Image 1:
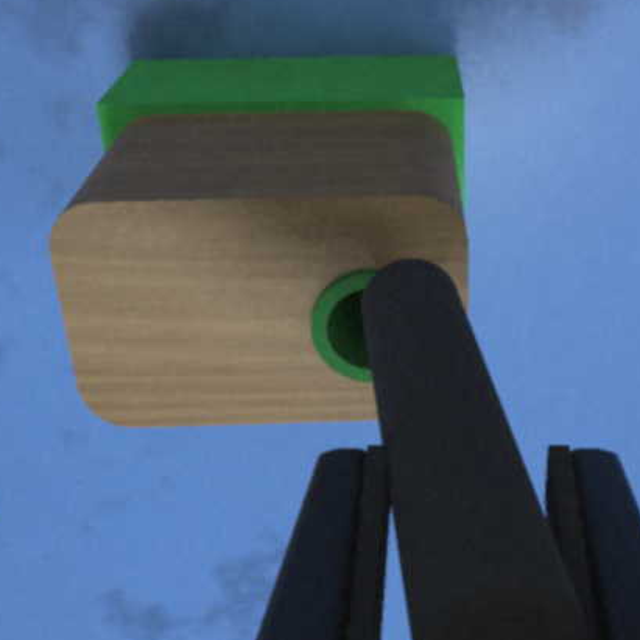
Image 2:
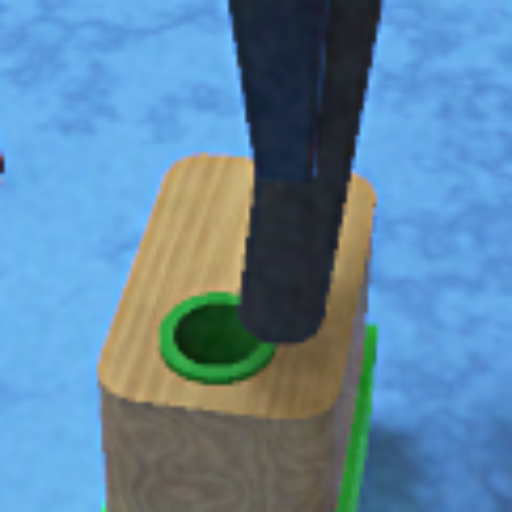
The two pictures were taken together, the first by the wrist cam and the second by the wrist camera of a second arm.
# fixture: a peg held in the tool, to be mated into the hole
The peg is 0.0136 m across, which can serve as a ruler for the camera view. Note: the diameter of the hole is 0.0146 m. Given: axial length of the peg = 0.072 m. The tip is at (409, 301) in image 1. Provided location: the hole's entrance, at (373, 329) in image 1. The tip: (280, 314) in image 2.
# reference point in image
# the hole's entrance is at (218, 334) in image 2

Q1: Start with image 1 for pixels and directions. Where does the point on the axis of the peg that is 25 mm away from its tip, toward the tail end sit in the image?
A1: (430, 381)

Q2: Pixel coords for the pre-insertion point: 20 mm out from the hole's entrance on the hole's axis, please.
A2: (370, 400)

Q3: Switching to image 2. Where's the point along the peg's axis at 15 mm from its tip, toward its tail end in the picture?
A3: (290, 251)

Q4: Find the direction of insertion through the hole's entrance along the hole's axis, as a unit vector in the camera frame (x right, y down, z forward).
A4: [-0.08, 0.80, 0.60]

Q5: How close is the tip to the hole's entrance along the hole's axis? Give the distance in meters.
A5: 0.0120 m

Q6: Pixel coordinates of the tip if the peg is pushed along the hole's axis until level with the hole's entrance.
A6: (278, 367)

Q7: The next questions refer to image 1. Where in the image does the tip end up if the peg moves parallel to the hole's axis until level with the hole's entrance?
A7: (408, 264)

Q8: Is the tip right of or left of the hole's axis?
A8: Right

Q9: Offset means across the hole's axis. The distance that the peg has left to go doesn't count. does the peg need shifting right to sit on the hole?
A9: no

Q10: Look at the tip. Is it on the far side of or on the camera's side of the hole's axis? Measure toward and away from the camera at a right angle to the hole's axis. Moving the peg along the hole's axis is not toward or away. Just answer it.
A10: Camera's side

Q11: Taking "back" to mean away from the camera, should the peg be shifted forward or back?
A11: back

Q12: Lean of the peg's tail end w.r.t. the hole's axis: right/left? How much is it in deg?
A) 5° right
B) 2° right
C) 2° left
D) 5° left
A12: A

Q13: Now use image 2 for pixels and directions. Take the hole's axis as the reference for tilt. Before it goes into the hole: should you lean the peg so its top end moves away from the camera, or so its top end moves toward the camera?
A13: away
